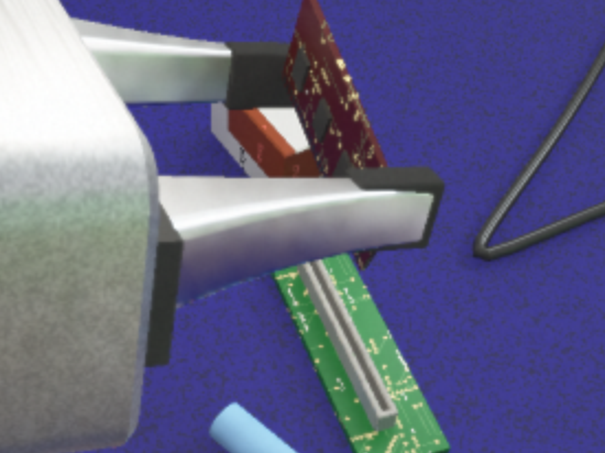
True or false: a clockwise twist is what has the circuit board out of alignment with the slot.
False

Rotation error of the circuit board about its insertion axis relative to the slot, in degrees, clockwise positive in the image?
-2

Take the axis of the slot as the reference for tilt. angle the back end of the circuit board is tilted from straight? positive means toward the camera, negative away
+18°

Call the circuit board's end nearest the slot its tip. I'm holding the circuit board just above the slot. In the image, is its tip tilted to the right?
No

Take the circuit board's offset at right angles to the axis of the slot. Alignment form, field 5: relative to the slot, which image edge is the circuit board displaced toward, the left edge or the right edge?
Left edge

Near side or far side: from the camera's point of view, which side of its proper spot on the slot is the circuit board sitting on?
Far side

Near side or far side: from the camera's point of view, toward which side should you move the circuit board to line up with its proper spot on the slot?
Near side
